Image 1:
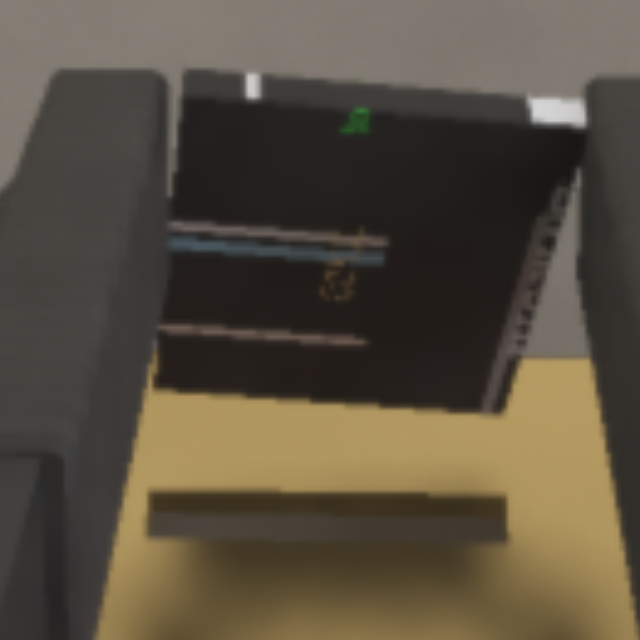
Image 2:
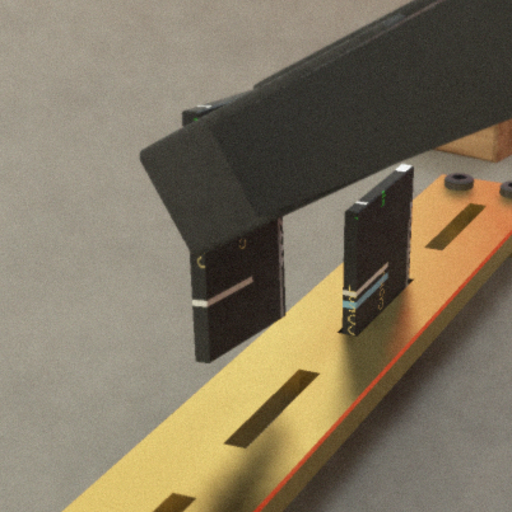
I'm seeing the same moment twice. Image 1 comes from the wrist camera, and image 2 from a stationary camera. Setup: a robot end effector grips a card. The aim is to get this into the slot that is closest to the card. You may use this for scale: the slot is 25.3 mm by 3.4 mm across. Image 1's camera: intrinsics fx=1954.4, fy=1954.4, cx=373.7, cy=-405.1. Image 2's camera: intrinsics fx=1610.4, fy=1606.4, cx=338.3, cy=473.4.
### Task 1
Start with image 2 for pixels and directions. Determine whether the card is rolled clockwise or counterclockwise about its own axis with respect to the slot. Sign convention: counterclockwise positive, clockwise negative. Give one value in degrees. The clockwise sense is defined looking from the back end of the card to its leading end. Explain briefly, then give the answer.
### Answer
Across its leading end, its midline runs from (235, 337) to (249, 339)
Matched to the slot, that would run from (235, 337) to (249, 339)
So it's rolled about 0°
Answer: 0
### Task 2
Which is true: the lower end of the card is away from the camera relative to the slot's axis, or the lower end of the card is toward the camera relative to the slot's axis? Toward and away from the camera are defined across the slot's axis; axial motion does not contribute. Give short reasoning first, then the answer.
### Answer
Image 2: leading end at (242, 338), slot at (273, 406)
Image 1: leading end at (329, 390), slot at (327, 516)
Let g be the gap along the axis, d the offset away from image 2's camera, and s the offset to the right in image 2
s ≈ -4.1 mm
In image 2 it looks 9.2 mm out along the axis: 0.9 g + 0.44 d = 9.2
In image 1 it looks 0.3 mm across the axis (right is positive): 0.93 d + 0.37 s = 0.3
Solving: g = 9.3 mm, d = 2.0 mm
Answer: Away
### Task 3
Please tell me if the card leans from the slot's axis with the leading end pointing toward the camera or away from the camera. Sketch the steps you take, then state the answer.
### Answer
If it were straight, the card would be seen about 66° from end-on
It's seen about 74° from end-on
Its back end leans 74 - 66 = 8° away from the camera, so its leading end points toward the camera
Answer: Toward
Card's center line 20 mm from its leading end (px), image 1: (363, 218)
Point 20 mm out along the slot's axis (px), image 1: (324, 384)
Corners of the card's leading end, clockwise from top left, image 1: (155, 363), (501, 389), (503, 417), (152, 392)
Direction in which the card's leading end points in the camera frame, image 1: [-0.12, 0.78, 0.61]
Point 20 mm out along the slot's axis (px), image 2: (273, 270)
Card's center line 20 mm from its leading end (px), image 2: (236, 191)
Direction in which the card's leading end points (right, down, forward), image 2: [0.02, 0.93, 0.36]
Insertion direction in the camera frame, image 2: [-0.02, 0.88, 0.48]
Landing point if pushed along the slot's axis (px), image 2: (243, 400)
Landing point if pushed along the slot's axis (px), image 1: (330, 450)
